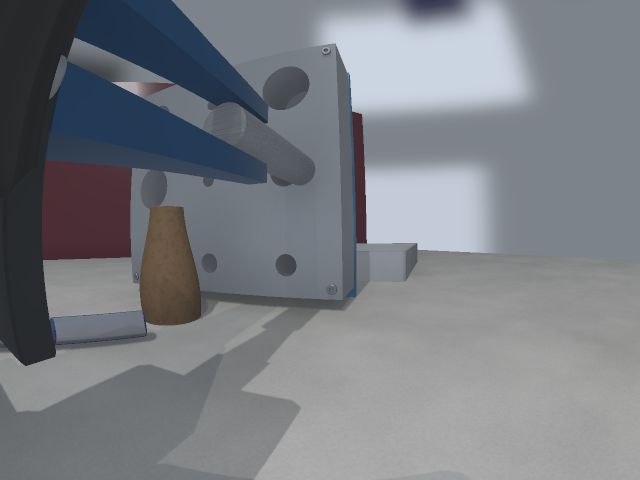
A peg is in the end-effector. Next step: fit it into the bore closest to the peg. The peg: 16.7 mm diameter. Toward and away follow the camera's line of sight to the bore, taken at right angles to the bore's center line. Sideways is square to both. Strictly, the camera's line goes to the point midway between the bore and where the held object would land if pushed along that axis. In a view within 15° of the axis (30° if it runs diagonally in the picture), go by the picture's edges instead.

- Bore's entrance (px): (284, 170)
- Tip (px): (300, 170)
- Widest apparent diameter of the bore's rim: 32 px
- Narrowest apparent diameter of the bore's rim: 28 px
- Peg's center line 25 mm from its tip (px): (282, 159)
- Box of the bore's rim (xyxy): [270, 155, 299, 186]
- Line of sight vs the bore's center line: 25°
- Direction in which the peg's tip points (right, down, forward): [0.27, -0.03, 0.96]
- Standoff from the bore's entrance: 0.0 cm
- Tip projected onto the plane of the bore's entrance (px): (300, 170)
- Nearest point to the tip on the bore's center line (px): (284, 170)
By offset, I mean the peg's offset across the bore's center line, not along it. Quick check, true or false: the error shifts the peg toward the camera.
True
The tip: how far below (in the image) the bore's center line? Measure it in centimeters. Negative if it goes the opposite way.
-0.4
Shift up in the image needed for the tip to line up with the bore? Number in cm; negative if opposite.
-0.4
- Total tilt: 0°
